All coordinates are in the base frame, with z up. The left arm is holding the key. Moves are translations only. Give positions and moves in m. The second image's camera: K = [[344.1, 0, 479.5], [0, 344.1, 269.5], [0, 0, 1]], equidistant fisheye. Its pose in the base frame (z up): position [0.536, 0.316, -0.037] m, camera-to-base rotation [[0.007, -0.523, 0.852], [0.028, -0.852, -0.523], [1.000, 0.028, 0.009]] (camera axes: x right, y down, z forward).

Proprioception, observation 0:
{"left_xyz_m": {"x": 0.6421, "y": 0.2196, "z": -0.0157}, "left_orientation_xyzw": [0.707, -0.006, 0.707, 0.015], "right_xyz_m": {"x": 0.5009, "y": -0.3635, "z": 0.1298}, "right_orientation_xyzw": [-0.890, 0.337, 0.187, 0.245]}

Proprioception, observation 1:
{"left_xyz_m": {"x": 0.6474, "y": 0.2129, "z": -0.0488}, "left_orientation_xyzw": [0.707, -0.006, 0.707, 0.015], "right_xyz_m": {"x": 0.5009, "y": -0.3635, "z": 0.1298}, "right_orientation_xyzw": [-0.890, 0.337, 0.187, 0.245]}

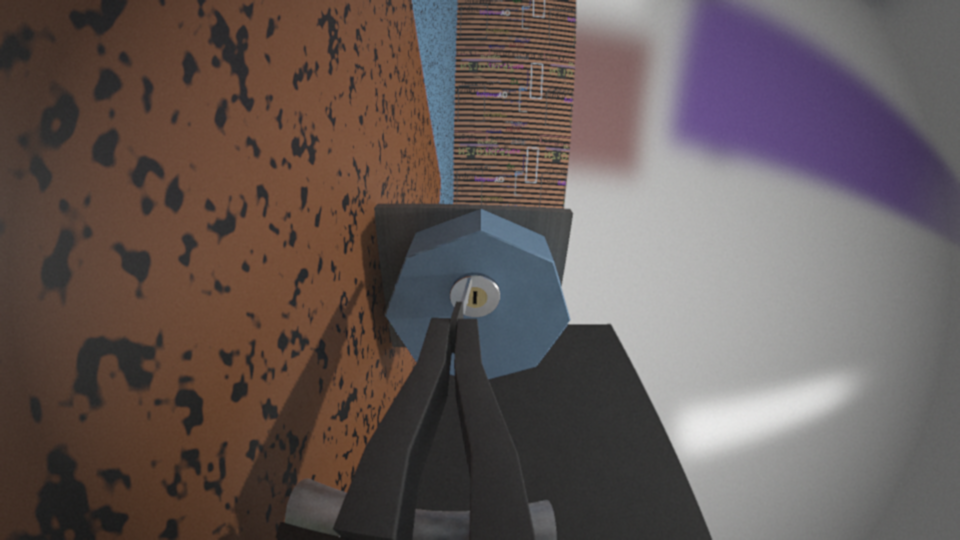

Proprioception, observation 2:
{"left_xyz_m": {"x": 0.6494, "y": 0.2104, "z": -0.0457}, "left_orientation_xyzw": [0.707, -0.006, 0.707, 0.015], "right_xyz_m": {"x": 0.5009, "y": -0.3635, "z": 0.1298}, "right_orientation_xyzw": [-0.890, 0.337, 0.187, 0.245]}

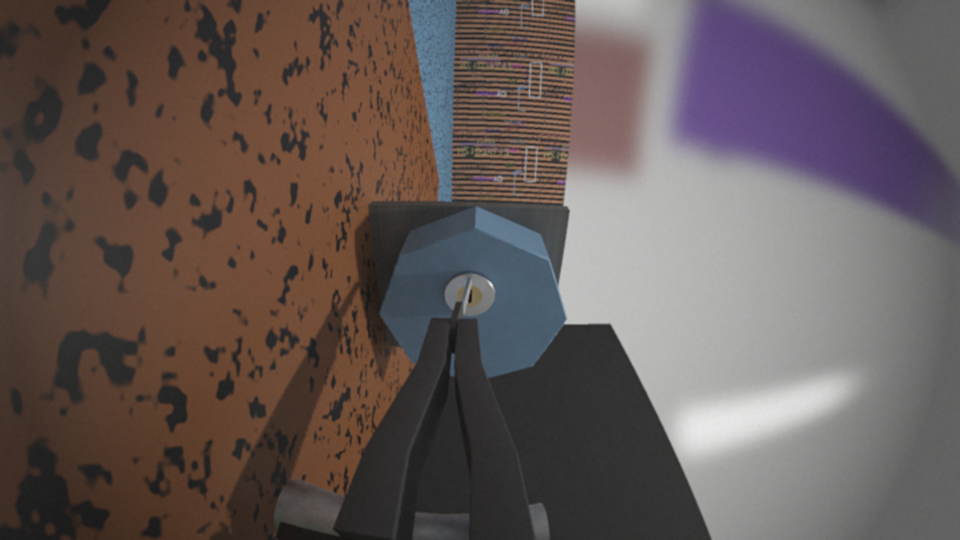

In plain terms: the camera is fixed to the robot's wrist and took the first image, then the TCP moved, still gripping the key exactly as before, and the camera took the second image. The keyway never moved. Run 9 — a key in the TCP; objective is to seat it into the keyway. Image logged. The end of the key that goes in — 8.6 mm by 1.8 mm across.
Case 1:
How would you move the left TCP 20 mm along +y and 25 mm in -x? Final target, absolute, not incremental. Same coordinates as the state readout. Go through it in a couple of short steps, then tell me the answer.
Now at {"x": 0.6494, "y": 0.2104, "z": -0.0457}
Move by {"x": -0.0250, "y": 0.0200, "z": 0.0000}
x: 0.6494 - 0.0250 = 0.6244
y: 0.2104 + 0.0200 = 0.2304
z: -0.0457 + 0.0000 = -0.0457
=> {"x": 0.6244, "y": 0.2304, "z": -0.0457}
